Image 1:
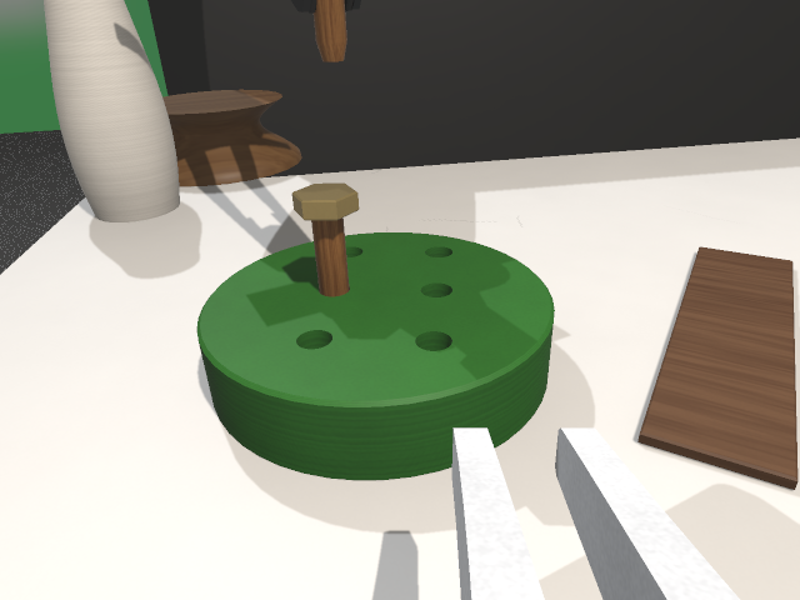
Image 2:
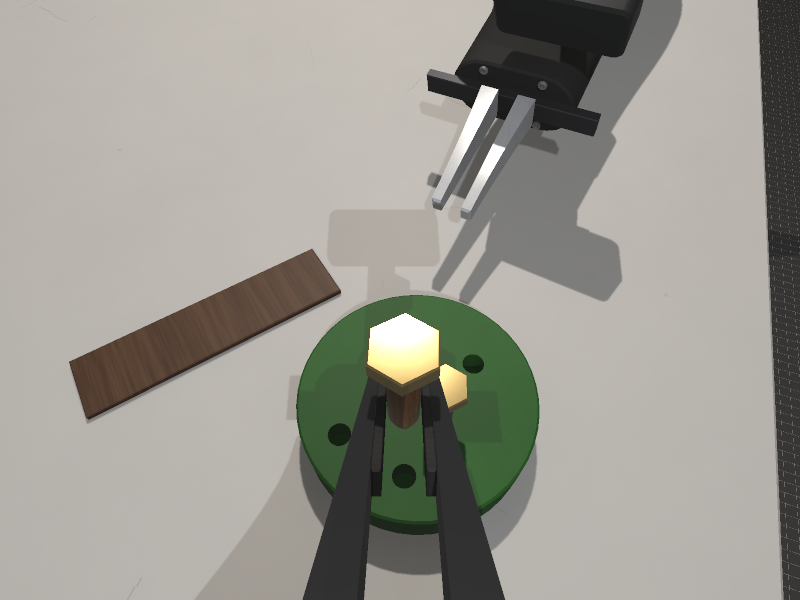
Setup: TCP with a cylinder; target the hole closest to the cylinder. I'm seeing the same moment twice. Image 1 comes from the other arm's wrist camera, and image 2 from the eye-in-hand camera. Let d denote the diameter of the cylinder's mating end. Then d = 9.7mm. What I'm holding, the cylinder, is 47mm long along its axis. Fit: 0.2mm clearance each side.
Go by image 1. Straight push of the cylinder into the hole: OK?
Yes. It's lined up and straight, so guide it straight in.
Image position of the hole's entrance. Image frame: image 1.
[349, 252]
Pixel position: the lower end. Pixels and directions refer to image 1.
[333, 60]
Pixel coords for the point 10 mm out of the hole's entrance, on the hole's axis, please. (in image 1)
[347, 226]
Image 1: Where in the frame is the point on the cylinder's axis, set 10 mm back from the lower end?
[330, 26]
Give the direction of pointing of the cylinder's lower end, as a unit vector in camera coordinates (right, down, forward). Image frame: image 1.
[0.04, 0.88, 0.47]
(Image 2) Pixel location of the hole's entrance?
[404, 476]
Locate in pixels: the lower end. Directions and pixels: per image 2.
[403, 418]
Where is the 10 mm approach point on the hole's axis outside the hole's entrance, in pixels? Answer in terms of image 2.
[404, 469]
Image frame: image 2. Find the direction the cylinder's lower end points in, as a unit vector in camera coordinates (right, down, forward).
[0.00, 0.55, 0.83]
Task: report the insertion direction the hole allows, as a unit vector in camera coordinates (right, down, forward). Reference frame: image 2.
[0.00, 0.55, 0.83]
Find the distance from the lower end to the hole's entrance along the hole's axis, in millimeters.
65.7
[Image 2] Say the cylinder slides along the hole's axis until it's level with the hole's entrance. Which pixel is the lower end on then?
[404, 475]
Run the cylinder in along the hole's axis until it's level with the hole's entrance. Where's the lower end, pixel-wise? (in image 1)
[349, 252]
